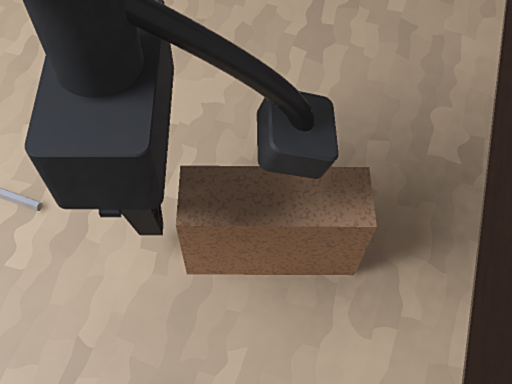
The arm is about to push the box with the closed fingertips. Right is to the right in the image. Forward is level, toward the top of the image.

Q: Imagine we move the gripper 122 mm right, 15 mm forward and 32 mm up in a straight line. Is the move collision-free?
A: No.
